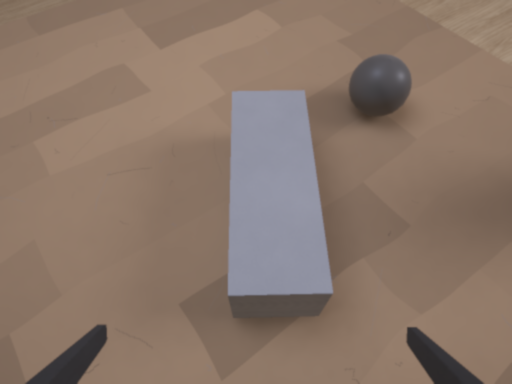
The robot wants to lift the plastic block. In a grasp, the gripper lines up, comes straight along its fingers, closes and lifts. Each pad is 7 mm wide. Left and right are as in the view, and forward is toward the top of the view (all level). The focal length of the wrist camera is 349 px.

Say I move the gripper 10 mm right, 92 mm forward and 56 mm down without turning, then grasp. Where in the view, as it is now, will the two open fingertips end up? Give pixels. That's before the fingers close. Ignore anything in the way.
[188, 195] and [356, 195]

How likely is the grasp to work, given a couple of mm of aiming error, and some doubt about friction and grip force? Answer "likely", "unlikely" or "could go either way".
likely
